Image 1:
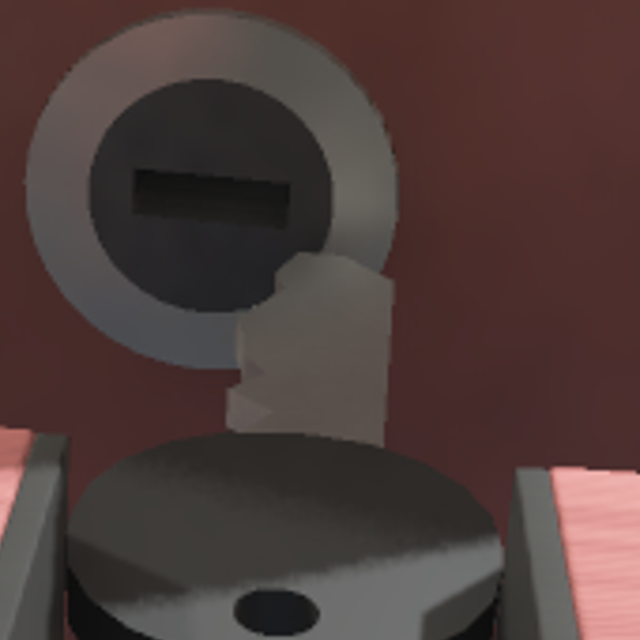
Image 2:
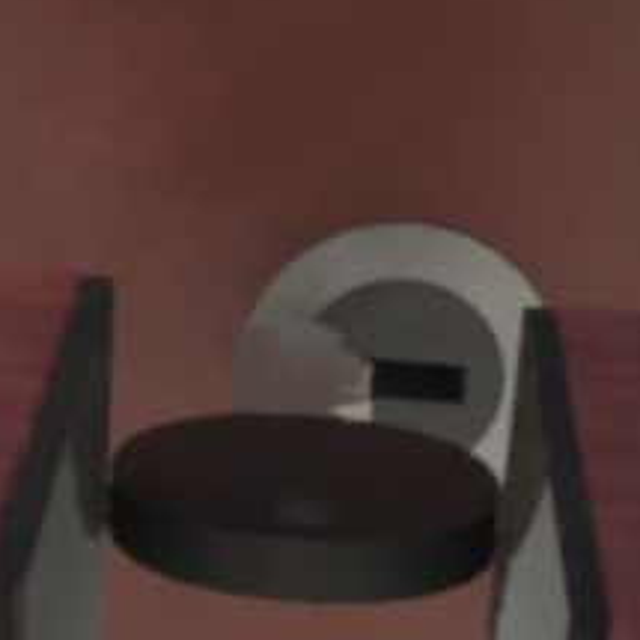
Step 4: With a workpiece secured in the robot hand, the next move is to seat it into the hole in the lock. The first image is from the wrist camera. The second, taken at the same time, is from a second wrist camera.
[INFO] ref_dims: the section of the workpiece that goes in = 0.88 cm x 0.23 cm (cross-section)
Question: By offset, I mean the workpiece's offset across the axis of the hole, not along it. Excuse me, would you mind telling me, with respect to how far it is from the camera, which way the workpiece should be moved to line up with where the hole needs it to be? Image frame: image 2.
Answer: Farther from the camera
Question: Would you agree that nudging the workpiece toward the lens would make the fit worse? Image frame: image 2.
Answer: Yes
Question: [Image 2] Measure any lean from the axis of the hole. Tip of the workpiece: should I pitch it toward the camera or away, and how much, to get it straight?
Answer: Toward, 4°
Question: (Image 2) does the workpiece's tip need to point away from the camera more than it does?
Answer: no
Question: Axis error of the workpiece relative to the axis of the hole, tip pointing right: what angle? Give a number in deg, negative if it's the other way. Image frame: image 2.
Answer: 0
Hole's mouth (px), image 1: (210, 198)
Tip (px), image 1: (320, 271)
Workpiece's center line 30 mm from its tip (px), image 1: (287, 535)
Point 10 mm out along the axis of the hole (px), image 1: (194, 260)
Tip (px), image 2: (302, 338)
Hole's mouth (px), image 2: (398, 379)
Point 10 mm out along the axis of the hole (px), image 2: (404, 432)
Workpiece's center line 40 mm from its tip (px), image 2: (304, 546)
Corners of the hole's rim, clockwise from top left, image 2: (332, 354), (468, 365), (463, 405), (328, 394)
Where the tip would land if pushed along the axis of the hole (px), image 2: (302, 329)
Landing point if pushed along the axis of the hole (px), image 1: (321, 258)
